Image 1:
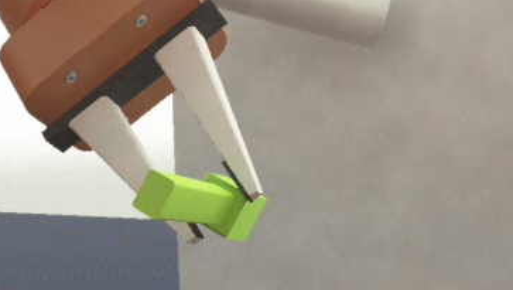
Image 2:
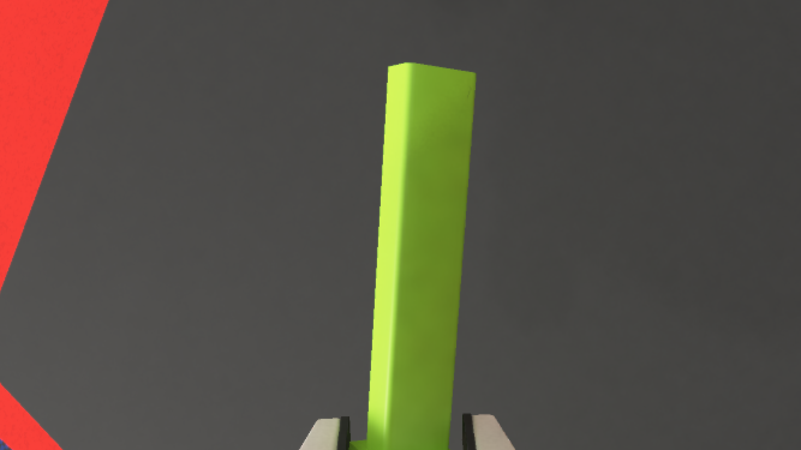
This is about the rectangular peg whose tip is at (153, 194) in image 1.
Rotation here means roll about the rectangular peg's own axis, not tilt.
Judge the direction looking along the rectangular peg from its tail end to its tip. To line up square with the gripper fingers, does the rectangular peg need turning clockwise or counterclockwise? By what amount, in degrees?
24° counterclockwise
